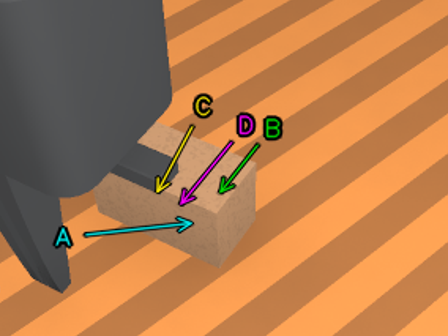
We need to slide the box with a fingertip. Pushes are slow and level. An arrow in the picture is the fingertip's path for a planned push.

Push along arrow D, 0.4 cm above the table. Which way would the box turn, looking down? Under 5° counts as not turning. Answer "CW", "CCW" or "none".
none
